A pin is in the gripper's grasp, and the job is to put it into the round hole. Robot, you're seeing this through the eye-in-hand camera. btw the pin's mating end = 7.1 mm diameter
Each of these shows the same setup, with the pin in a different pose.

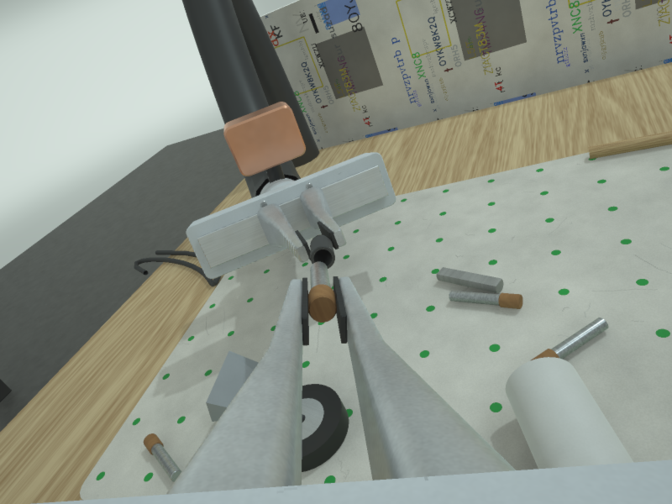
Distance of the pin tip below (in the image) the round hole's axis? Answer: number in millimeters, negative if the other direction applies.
2.8

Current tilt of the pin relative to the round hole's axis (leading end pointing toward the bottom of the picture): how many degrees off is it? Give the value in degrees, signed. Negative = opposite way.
0
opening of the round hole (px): (322, 258)
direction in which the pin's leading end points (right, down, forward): [-0.06, -0.23, 0.97]

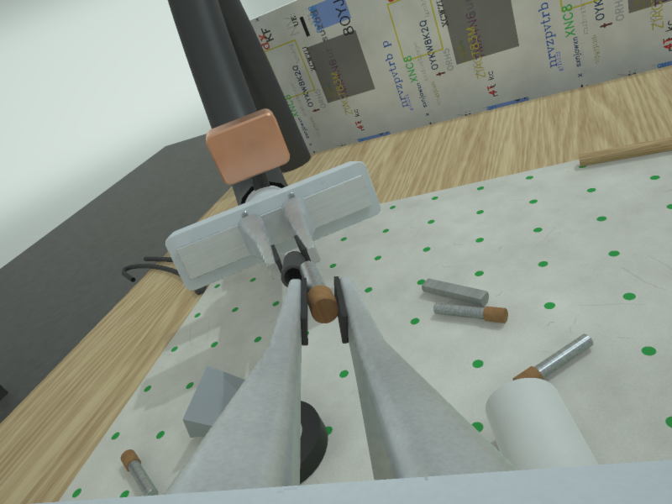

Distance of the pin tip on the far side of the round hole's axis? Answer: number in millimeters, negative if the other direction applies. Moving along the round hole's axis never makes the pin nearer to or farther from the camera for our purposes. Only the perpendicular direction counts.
-3.7

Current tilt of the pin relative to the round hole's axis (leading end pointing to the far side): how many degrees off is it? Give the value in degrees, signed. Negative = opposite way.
-1
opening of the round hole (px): (293, 277)
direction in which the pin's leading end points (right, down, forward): [-0.17, -0.25, 0.95]

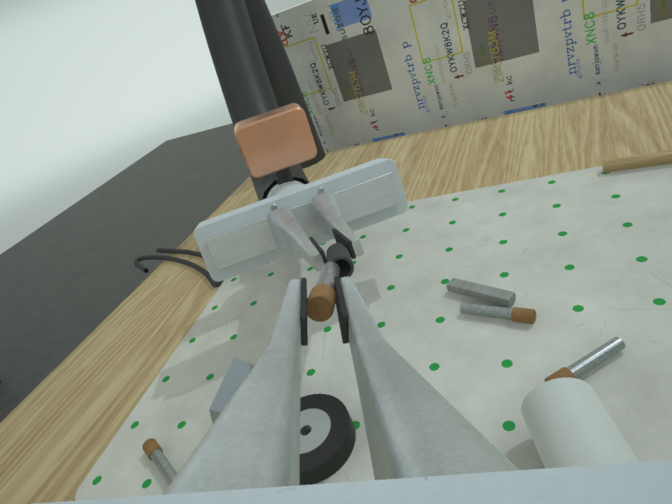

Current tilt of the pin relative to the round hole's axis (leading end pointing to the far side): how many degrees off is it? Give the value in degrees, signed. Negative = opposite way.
2
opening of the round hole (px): (341, 268)
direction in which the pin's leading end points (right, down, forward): [0.07, -0.23, 0.97]

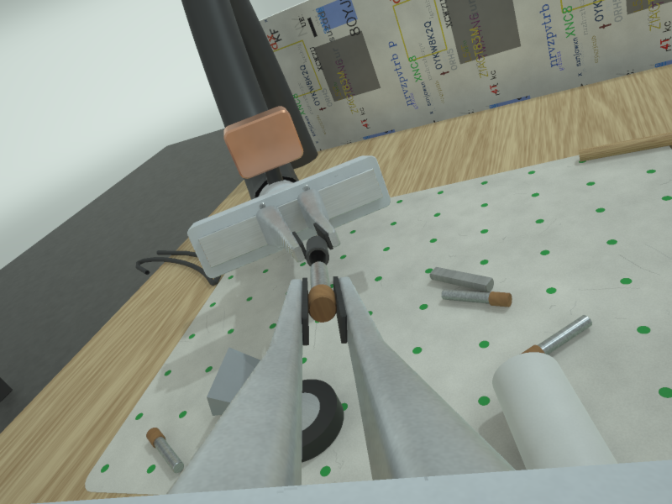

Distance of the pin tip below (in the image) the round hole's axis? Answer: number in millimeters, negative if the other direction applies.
0.0

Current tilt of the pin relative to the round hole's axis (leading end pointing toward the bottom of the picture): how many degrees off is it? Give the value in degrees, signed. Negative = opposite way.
0
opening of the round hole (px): (317, 258)
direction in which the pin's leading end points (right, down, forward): [-0.06, -0.23, 0.97]

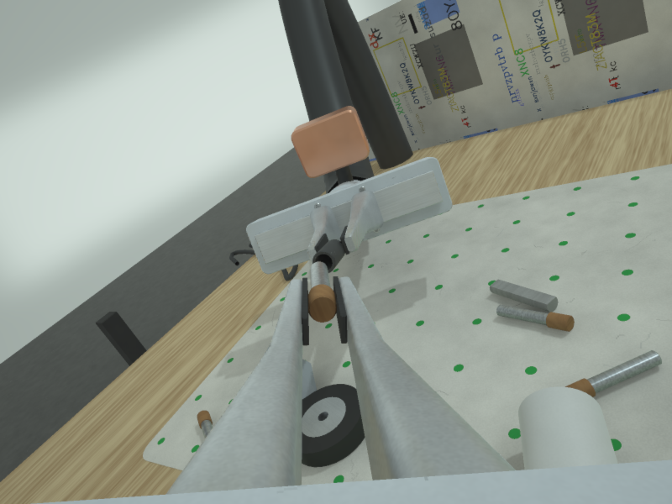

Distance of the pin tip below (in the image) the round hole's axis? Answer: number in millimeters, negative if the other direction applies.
-0.7
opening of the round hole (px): (323, 262)
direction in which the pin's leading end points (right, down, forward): [-0.06, -0.23, 0.97]

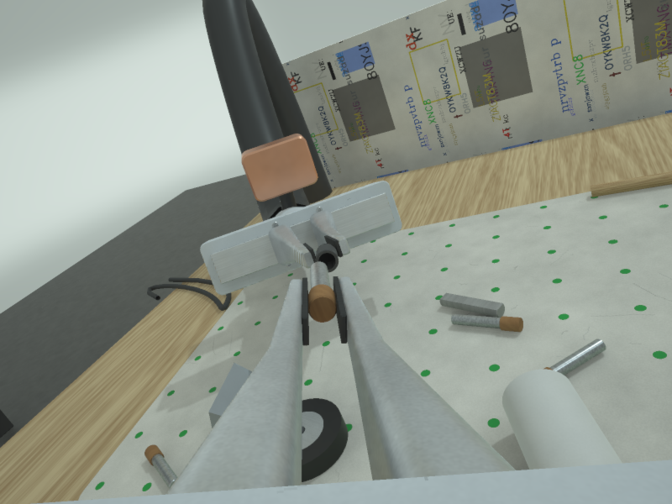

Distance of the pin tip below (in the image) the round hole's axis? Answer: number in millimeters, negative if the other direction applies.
0.3

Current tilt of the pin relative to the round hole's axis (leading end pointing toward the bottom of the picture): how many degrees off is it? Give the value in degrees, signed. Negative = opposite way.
-6
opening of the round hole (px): (327, 261)
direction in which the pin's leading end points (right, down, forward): [-0.06, -0.23, 0.97]

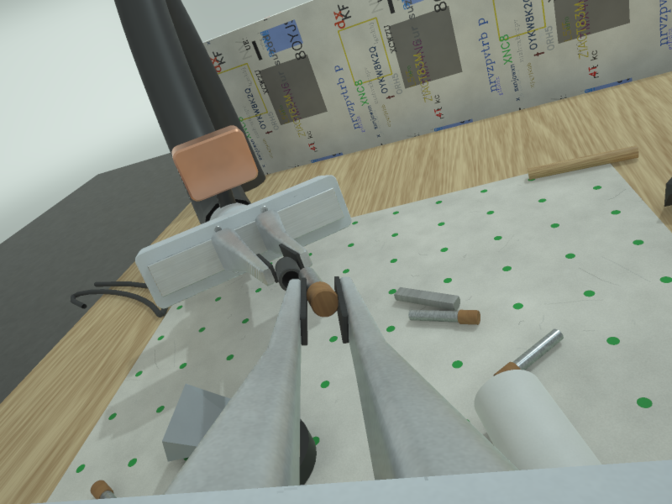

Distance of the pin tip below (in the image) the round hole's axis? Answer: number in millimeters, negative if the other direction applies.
-2.4

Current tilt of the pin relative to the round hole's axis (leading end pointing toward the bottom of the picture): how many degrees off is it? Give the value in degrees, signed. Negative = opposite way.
2
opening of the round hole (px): (291, 280)
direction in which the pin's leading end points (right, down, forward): [-0.18, -0.14, 0.97]

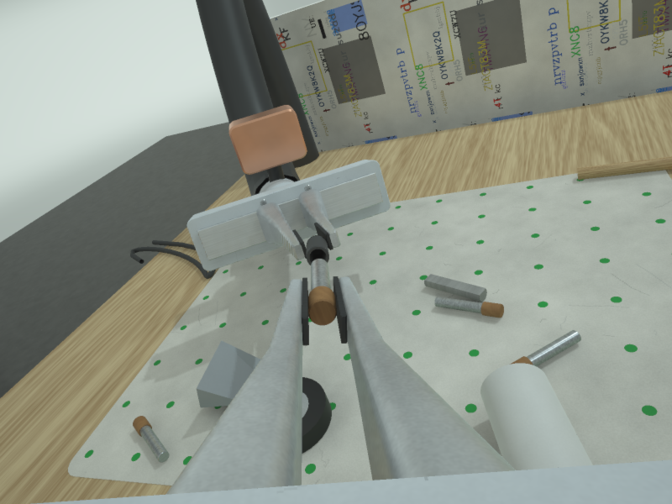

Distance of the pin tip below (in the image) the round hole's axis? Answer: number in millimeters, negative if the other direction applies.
-1.7

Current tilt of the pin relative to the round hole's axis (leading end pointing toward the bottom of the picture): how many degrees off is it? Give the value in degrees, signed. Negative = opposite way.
-3
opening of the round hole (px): (317, 257)
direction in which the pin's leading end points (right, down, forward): [-0.05, -0.29, 0.96]
